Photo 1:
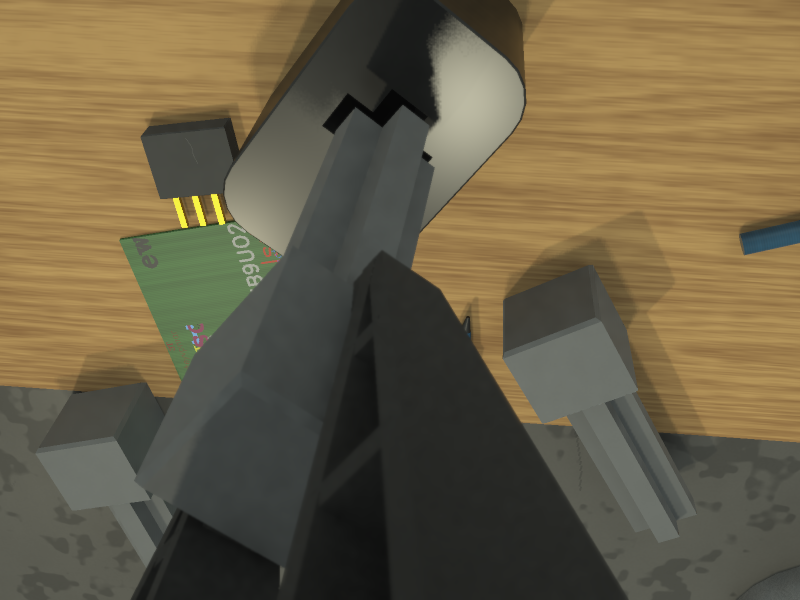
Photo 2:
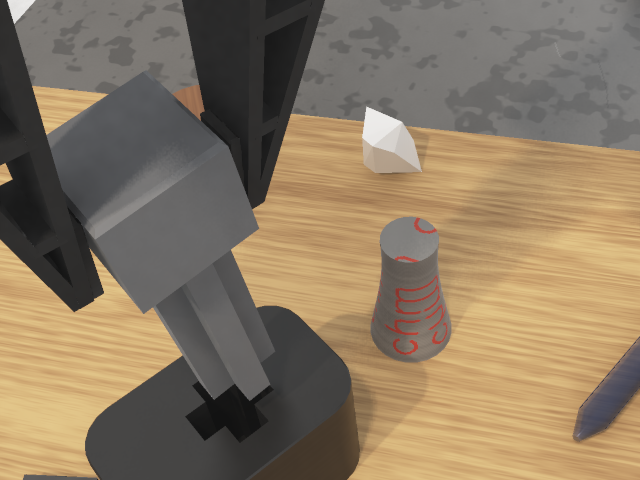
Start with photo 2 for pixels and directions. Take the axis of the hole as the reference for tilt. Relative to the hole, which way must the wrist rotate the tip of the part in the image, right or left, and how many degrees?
Left, 5 degrees

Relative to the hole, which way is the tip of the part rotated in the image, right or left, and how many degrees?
Right, 5 degrees

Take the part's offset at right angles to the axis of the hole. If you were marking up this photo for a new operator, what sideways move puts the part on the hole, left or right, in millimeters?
Left, 4.5 mm

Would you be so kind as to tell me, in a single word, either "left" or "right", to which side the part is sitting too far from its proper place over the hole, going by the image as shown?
right

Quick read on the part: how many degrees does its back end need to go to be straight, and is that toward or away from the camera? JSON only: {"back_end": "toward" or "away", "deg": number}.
{"back_end": "away", "deg": 3}

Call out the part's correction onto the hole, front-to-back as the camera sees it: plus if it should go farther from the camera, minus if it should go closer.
-1.7 mm
